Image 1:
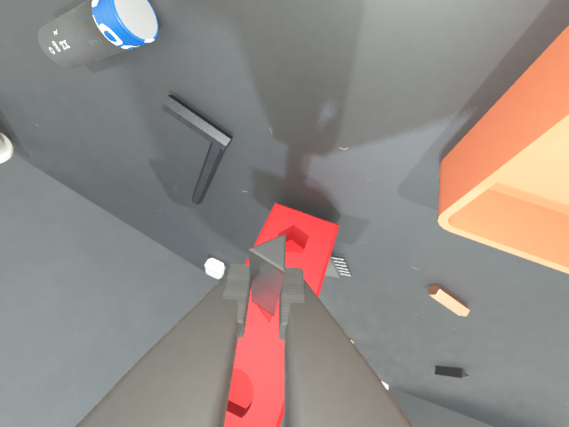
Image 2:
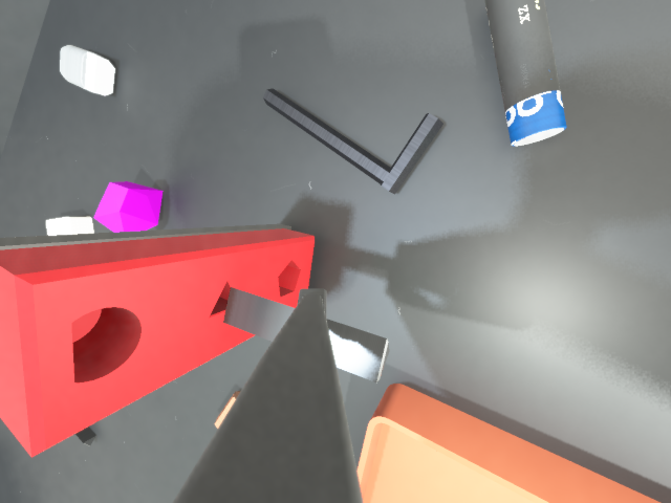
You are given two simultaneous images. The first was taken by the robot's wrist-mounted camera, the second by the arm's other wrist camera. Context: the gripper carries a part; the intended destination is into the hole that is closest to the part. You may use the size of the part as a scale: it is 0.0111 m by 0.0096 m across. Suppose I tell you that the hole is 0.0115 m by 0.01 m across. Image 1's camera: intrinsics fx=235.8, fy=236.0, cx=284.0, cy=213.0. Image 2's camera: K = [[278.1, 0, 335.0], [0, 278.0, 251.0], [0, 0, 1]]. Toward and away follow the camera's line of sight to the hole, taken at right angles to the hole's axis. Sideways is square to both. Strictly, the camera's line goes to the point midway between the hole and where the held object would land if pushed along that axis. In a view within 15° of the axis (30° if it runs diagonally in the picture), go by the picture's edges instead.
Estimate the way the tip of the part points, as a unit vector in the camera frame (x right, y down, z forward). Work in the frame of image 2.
[-0.91, -0.21, 0.35]
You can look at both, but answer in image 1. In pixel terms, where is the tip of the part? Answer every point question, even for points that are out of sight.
(267, 302)
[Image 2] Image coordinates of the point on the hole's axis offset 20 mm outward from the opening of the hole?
(276, 321)
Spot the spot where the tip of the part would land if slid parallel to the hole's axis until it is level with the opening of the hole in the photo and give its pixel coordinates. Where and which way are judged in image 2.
(226, 300)
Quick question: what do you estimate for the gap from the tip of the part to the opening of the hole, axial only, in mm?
2.7 mm
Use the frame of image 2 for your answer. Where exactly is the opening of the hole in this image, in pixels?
(226, 300)
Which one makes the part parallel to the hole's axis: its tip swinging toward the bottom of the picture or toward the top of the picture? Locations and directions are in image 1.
Up
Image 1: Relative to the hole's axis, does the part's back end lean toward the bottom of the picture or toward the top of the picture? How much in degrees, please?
Up, 4°
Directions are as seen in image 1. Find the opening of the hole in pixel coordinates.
(267, 304)
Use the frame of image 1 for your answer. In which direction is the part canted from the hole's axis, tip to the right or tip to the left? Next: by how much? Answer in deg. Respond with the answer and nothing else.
Left, 2°
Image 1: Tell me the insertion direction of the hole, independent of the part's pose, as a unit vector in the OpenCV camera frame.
[-0.06, 0.52, 0.85]
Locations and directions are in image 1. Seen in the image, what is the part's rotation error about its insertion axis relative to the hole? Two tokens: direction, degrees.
anticlockwise 19
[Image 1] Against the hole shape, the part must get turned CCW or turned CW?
CW
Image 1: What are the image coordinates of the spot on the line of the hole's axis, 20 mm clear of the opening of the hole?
(267, 293)
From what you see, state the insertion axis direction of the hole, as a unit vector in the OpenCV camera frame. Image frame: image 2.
[-0.88, -0.22, 0.42]
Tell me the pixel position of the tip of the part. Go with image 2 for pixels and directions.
(233, 302)
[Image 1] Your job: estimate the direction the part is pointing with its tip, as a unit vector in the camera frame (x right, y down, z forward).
[-0.09, 0.58, 0.81]
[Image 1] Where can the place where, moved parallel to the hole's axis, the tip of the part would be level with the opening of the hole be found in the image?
(267, 303)
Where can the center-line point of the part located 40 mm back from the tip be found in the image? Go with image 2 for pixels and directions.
(352, 345)
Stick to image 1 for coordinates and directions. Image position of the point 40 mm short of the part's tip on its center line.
(271, 264)
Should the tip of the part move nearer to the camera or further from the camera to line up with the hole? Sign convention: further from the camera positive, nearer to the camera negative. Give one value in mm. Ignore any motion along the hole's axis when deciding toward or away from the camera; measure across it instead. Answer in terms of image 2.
0.0
